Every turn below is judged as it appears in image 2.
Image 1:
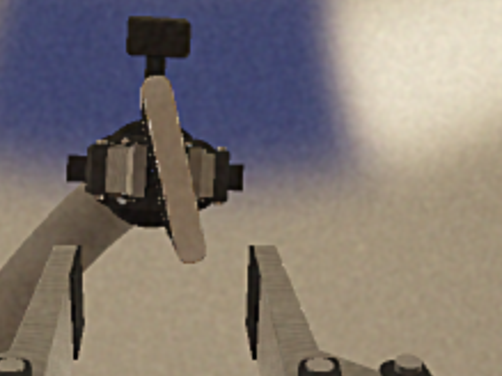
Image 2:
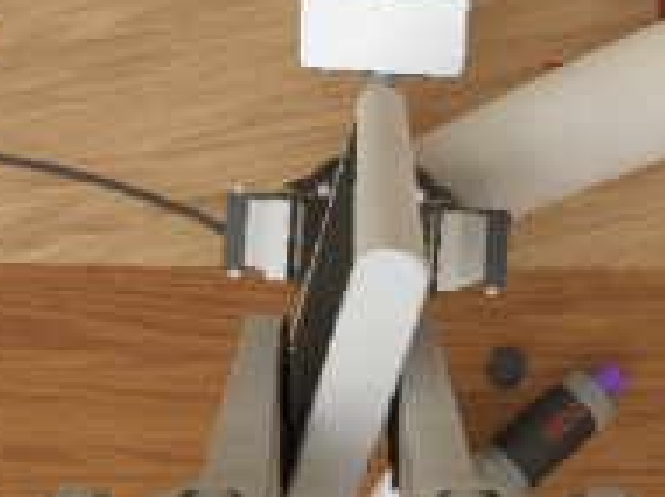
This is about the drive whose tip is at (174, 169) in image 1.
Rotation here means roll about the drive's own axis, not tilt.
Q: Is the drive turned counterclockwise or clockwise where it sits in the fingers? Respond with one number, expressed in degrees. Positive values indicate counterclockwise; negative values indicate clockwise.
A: -15
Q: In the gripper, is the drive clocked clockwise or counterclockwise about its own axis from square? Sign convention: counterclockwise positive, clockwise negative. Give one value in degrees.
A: -15
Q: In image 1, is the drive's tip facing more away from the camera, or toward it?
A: toward
